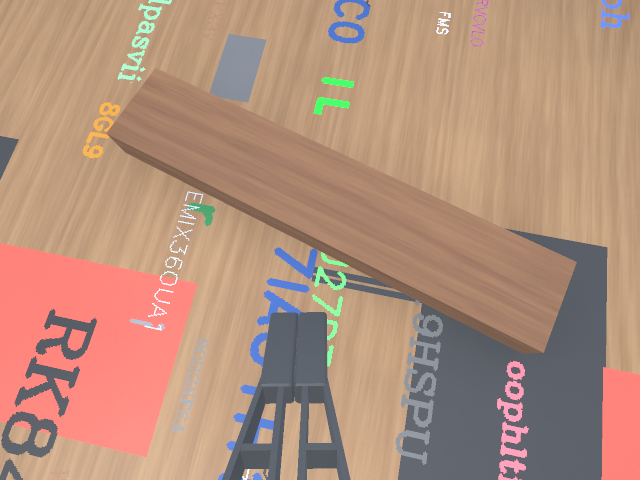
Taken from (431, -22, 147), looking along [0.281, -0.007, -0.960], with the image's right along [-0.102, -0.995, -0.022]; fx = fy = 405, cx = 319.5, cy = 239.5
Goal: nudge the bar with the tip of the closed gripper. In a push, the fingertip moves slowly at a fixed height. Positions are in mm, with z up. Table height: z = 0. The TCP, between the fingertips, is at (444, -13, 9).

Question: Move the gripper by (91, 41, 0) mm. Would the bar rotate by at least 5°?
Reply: Yes.

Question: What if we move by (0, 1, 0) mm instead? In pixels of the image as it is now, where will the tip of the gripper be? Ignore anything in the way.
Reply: (296, 321)
